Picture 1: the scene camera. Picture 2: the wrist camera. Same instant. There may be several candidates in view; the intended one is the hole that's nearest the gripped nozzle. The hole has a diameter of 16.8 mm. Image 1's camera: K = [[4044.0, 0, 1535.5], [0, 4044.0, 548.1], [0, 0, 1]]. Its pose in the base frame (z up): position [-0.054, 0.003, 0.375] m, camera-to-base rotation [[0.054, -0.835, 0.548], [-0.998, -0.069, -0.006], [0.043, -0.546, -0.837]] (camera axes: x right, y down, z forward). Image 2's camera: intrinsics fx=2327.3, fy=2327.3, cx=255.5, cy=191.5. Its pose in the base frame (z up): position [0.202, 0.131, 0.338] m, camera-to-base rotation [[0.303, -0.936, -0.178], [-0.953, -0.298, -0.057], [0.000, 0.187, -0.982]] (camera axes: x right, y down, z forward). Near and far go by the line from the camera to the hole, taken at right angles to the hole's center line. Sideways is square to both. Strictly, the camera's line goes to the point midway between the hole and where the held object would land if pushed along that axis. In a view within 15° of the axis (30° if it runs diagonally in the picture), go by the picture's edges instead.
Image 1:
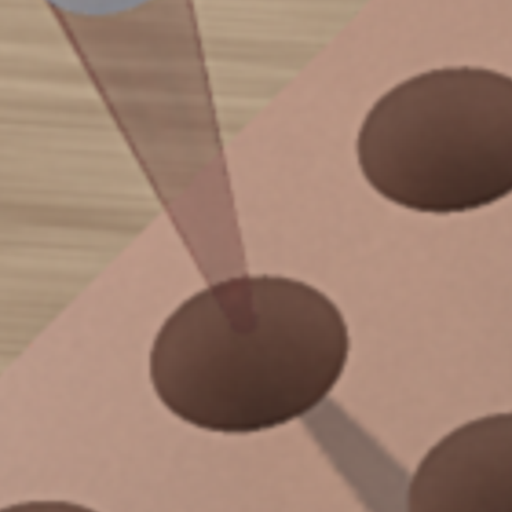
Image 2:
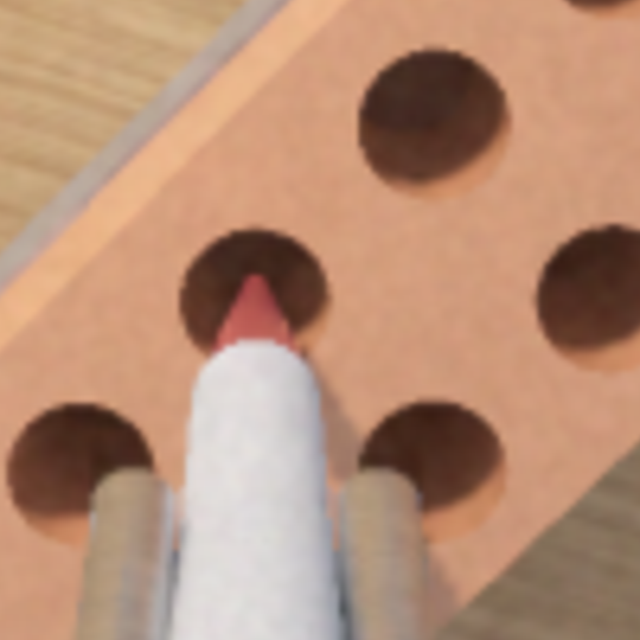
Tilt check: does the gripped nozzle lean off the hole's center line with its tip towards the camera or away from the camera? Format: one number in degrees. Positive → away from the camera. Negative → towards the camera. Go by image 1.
0
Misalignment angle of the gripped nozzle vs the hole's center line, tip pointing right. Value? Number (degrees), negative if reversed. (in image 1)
0
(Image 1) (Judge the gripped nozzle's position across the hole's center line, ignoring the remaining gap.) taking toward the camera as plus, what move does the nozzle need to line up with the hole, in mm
+2.3 mm
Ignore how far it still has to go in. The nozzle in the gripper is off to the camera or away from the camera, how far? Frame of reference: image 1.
Away from the camera, 2.3 mm.
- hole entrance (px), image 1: x=249, y=353
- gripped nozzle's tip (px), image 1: x=245, y=324
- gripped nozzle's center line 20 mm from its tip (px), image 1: x=190, y=180
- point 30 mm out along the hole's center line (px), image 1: x=165, y=133
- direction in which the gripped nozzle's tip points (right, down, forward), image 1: [-0.04, 0.55, 0.84]
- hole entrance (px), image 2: x=255, y=302
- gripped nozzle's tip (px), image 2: x=255, y=283
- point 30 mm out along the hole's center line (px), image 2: x=255, y=374
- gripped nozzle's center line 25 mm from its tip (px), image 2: x=255, y=340
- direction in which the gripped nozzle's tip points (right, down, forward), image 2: [0.00, -0.19, 0.98]
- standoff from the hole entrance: 1.0 mm
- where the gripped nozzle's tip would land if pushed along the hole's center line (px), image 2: x=255, y=281
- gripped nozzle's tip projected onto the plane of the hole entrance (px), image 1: x=247, y=331
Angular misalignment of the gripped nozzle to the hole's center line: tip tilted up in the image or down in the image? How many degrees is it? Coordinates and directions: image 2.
0 degrees
